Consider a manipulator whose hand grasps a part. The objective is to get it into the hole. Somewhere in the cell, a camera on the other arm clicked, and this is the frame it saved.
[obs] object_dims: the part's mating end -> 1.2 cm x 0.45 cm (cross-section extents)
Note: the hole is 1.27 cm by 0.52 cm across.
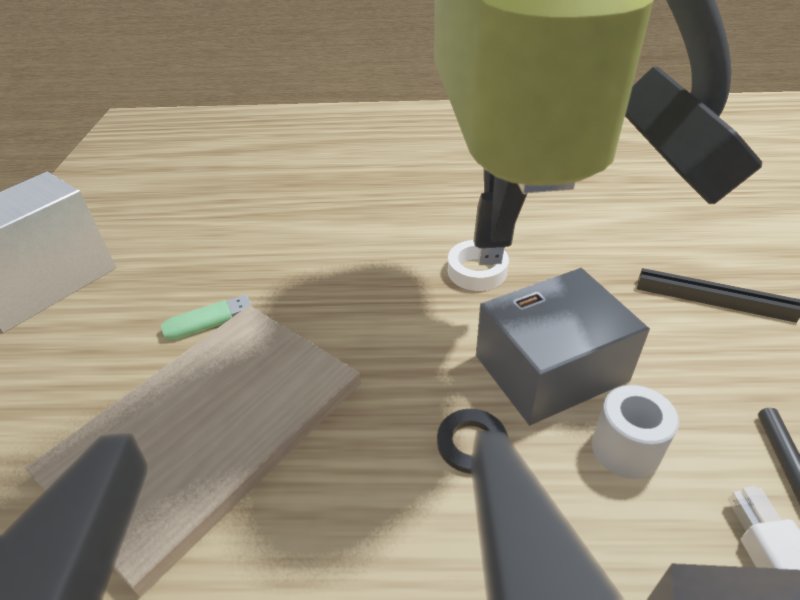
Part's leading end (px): (489, 262)
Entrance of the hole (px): (529, 300)
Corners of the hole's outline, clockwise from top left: (514, 301), (537, 293), (543, 299), (521, 308)
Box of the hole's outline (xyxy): [514, 293, 543, 308]
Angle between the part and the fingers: 2°
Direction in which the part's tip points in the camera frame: [-0.01, 0.74, 0.67]

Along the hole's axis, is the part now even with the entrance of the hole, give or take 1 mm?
Yes
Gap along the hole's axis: 0.0 cm
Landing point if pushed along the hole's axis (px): (489, 263)

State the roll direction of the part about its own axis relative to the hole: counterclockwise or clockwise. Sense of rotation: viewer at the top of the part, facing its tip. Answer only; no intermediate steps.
Clockwise

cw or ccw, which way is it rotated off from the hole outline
cw

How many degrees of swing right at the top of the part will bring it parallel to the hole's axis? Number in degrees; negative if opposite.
-2

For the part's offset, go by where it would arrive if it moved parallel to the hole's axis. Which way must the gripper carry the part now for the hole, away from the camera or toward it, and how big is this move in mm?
Toward the camera, 25 mm.

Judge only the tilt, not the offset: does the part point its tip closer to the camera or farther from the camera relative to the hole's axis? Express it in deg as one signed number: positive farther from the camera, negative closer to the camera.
-1

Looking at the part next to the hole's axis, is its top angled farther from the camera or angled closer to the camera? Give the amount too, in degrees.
Farther, 1°
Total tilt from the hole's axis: 2°
